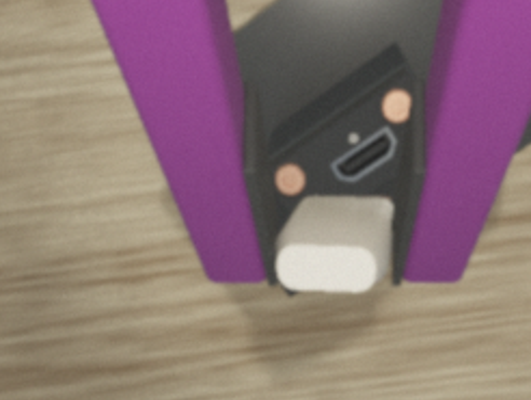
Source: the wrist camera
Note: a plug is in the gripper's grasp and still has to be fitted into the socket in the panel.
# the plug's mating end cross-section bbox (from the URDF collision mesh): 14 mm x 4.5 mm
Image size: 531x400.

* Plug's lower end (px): (351, 207)
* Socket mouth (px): (365, 157)
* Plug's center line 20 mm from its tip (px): (339, 235)
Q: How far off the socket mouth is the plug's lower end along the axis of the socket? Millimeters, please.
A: Hard to tell when looking along the axis: about 49 to 72 mm. A side view would settle it.
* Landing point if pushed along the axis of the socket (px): (350, 143)
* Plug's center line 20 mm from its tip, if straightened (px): (352, 242)
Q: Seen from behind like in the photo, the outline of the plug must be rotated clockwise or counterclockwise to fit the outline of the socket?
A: counterclockwise
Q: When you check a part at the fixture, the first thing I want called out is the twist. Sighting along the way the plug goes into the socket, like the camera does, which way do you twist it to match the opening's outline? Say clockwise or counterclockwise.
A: counterclockwise
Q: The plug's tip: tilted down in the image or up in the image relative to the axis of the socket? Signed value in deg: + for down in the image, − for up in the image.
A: 3
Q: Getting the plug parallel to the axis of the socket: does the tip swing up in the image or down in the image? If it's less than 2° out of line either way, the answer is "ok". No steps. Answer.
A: Up
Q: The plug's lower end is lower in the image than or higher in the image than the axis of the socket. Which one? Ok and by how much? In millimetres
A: 3.2 mm higher
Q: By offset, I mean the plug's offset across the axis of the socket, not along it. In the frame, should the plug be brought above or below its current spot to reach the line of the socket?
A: Below
